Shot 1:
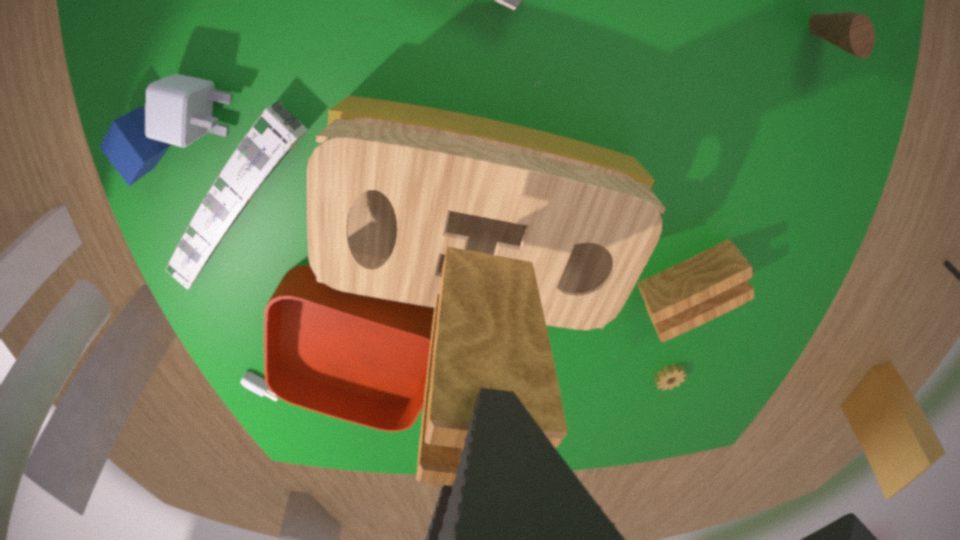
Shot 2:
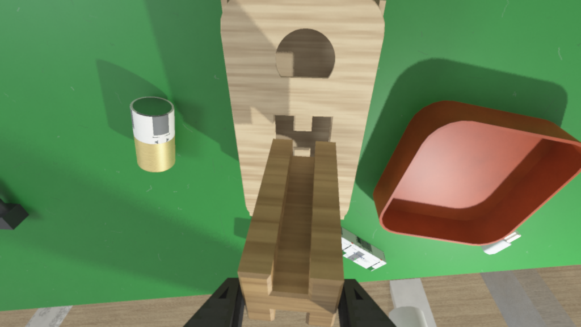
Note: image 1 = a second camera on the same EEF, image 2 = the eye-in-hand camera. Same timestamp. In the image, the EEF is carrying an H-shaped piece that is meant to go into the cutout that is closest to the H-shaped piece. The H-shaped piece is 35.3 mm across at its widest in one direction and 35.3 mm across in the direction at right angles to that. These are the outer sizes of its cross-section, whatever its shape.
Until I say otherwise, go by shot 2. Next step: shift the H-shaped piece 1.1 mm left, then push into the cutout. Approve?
No. Tilt the H-shaped piece's tail end 3° right, pivoting on its tip. Then make that move, and guide it straight in.
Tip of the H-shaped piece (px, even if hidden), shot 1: [480, 287]
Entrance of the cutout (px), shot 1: [480, 251]
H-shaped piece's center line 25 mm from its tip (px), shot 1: [481, 326]
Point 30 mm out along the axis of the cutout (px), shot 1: [480, 291]
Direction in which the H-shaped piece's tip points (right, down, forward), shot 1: [-0.01, -0.56, 0.83]
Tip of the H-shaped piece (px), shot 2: [303, 163]
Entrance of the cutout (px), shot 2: [302, 140]
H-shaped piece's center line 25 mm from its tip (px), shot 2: [300, 192]
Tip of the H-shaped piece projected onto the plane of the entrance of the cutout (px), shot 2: [303, 140]
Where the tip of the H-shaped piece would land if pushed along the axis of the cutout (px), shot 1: [480, 253]
